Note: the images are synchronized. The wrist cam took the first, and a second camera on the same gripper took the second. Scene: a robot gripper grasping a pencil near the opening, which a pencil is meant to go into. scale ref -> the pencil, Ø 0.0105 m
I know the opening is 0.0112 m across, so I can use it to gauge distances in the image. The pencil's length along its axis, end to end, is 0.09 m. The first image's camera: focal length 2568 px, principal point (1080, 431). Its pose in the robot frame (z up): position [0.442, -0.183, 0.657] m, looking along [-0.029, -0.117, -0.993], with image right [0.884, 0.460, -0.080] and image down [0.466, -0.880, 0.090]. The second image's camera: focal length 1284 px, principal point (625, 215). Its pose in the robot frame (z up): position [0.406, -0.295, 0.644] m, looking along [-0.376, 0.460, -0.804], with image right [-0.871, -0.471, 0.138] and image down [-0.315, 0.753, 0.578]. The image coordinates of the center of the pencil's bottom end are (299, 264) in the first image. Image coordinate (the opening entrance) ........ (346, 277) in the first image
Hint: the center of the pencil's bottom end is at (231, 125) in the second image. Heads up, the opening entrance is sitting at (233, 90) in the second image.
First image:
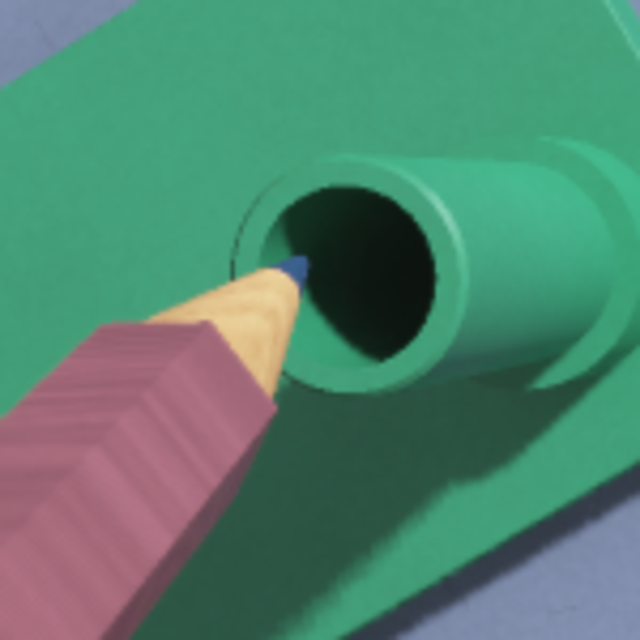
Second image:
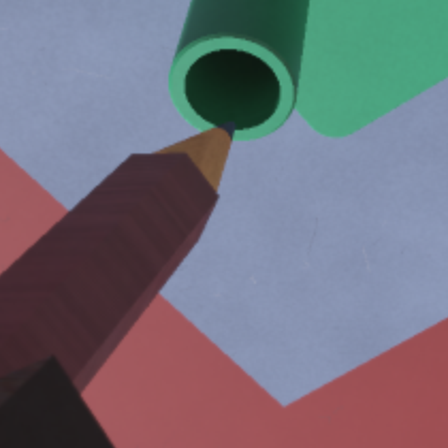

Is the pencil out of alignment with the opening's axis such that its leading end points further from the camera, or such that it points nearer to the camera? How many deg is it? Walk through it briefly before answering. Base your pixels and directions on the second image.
Leading end at (231, 125)
50 mm back along its center line: (69, 303)
If it were straight, that would be at (167, 433)
The difference has a component of 96.5 px nearer to the camera
At about 9.03 px/mm, that's 96.5 / 9.03 = 10.7 mm
Its rear end leans asin(10.7 / 50) = 12° that way, so its leading end points further from the camera
Final answer: Further, 12 degrees
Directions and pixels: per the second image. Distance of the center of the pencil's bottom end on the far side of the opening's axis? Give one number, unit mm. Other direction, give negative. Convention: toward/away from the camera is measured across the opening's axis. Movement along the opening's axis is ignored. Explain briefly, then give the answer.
The second image: leading end at (231, 125), opening at (233, 90)
The first image: leading end at (299, 264), opening at (346, 277)
Let g be the gap along the axis, d the offset away from the second image's camera, and s the offset to the right in the second image
s ≈ 0.6 mm
In the second image it looks 4.0 mm out along the axis: 0.51 g + 0.86 d = 4.0
In the first image it looks 2.6 mm out along the axis: 0.35 g - 0.37 d + 0.86 s = 2.6
Solving: g = 6.7 mm, d = 0.7 mm
Final answer: 0.7
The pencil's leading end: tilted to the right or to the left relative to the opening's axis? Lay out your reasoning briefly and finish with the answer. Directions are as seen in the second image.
Leading end at (231, 125)
50 mm back along its center line: (69, 303)
If it were straight, that would be at (167, 433)
The difference has a component of 120.4 px to the left
At about 12.94 px/mm, that's 120.4 / 12.94 = 9.3 mm
Its rear end leans asin(9.3 / 50) = 11° that way, so its leading end points to the right
Final answer: Right
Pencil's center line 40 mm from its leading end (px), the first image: (66, 527)
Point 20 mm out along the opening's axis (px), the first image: (209, 288)
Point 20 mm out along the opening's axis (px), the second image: (212, 183)
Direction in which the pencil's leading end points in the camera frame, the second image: [-0.03, -0.35, 0.94]
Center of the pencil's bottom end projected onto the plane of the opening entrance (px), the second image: (237, 97)
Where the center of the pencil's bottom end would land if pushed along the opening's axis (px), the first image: (340, 261)
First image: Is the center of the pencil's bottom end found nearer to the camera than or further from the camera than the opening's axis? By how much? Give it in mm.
Further, 0.3 mm
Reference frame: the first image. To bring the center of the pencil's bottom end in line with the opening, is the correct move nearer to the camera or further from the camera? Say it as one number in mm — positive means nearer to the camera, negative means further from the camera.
0.3
